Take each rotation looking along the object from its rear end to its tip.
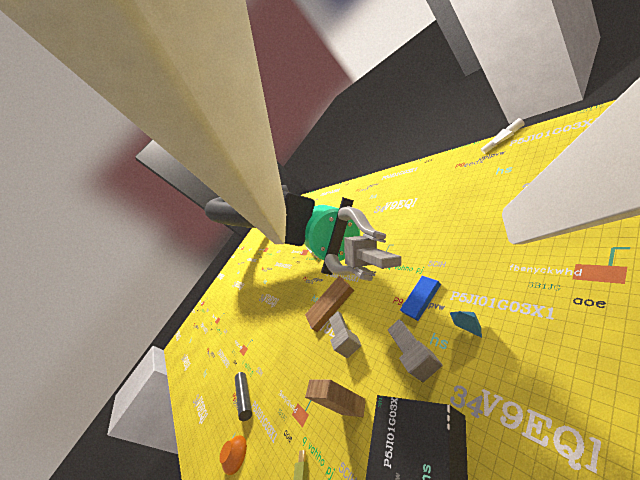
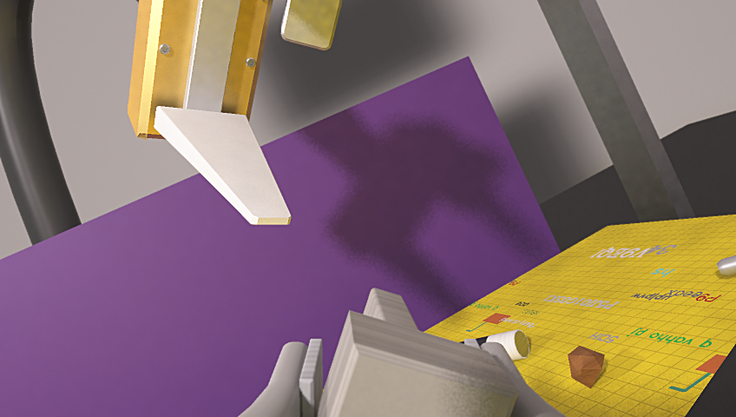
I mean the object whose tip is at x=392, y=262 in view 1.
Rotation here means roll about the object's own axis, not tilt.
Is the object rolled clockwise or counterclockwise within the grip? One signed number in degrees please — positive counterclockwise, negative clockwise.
-18
